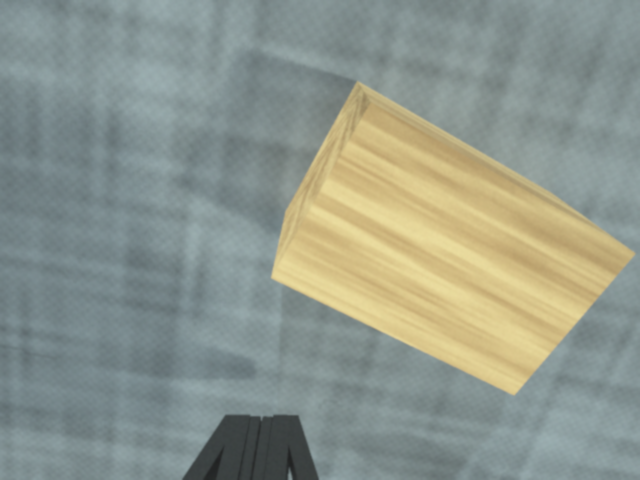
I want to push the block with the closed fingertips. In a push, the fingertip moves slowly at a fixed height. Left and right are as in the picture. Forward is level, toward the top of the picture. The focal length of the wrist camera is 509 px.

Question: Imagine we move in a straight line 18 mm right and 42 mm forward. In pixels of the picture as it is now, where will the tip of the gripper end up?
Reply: (385, 174)

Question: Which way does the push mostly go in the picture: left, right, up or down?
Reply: up

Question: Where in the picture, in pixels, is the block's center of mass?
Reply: (431, 229)

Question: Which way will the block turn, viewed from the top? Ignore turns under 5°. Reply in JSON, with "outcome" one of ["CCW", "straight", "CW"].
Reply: {"outcome": "CW"}
